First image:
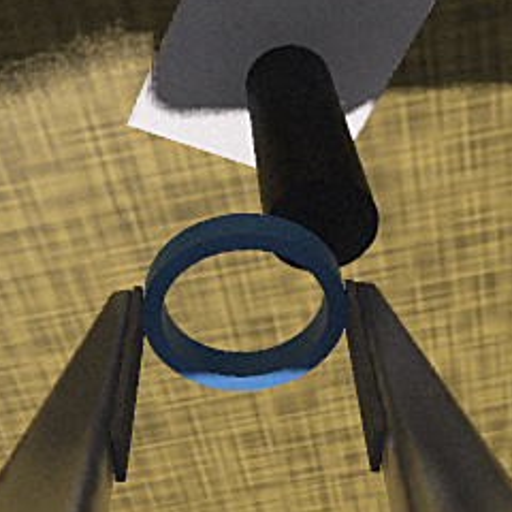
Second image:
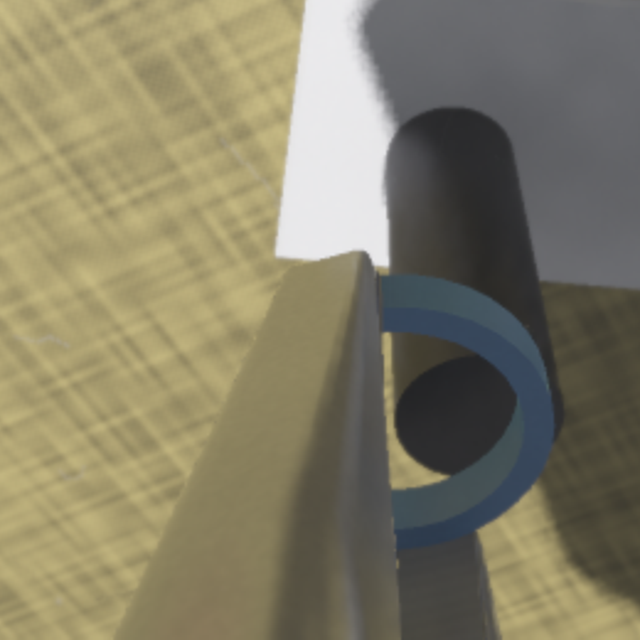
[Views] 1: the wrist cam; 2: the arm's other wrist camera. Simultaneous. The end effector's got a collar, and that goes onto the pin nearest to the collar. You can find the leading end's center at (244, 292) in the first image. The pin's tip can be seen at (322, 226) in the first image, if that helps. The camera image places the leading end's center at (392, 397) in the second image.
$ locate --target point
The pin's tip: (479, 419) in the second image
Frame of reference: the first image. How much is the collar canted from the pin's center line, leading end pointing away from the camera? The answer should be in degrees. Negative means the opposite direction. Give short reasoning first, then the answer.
If it were straight, the collar would be seen about 44° from end-on
It's seen about 43° from end-on
Its rear end leans 44 - 43 = 1° towards the camera, so its leading end points away from the camera
Answer: 1

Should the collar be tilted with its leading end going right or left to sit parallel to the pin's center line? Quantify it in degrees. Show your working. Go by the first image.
Leading end at (244, 292)
10 mm back along its center line: (245, 339)
If it were straight, that would be at (248, 340)
The difference has a component of 2.2 px left
At about 6.58 px/mm, that's 2.2 / 6.58 = 0.3 mm
Its rear end leans asin(0.3 / 10) = 2° that way, so its leading end points right
Answer: 2 degrees left

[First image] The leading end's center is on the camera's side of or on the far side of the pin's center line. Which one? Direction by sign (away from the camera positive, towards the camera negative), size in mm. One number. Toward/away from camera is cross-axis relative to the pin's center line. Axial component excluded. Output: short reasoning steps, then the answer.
The first image: leading end at (244, 292), pin at (322, 226)
The second image: leading end at (392, 397), pin at (479, 419)
Let g be the gap along the axis, d the offset away from the first image's camera, and s the offset to the right in the first image
s ≈ -14.6 mm
In the first image it looks 7.3 mm out along the axis: 0.65 g + 0.76 d + 0.06 s = 7.3
In the second image it looks -8.7 mm across the axis (right is positive): -0.95 d + 0.3 s = -8.7
Solving: g = 7.3 mm, d = 4.5 mm
Answer: 4.5
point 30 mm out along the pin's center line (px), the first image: (356, 372)
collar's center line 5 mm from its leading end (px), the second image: (394, 433)
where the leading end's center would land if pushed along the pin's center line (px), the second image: (391, 345)
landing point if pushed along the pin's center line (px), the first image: (241, 260)

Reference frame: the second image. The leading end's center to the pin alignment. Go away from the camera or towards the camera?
away

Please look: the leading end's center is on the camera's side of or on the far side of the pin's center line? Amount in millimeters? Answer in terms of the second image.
12.2 mm to the camera's side
